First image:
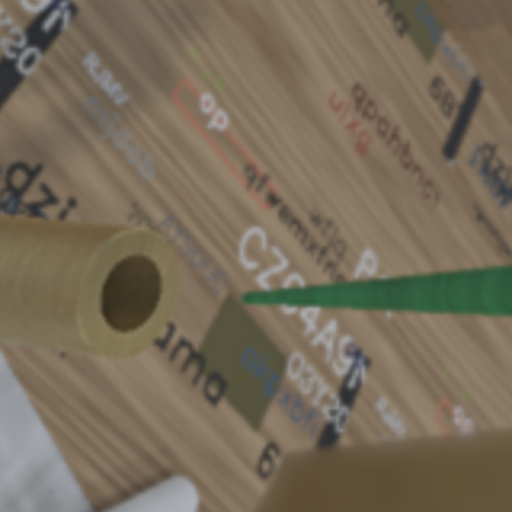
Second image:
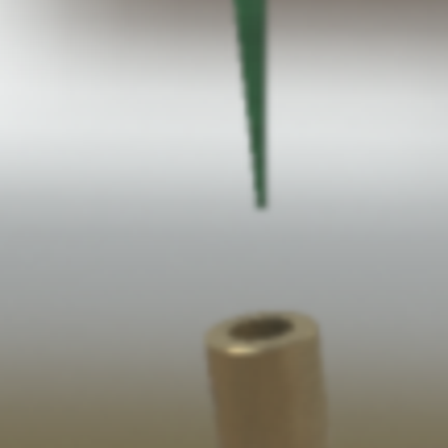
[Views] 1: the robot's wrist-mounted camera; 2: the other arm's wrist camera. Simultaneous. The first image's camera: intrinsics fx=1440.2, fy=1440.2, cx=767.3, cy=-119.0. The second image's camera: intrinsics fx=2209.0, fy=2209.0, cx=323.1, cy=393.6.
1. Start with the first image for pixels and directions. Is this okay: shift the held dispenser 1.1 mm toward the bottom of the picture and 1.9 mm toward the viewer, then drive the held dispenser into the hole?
Not yet. Tilt the held dispenser's tail end 6° toward the bottom of the picture, pivoting on its leading end. Then make that move, and slide it straight in.
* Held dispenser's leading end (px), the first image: x=245, y=298
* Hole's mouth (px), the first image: x=131, y=293
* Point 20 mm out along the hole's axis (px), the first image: x=245, y=306
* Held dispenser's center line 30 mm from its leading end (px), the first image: x=438, y=292
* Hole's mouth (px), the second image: x=261, y=329
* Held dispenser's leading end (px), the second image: x=261, y=209
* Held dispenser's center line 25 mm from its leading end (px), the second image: x=252, y=33
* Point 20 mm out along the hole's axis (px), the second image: x=245, y=197
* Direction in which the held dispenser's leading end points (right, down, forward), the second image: [0.05, 0.96, 0.27]
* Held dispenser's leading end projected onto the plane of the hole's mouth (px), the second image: x=275, y=327
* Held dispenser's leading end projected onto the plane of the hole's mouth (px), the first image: x=144, y=286
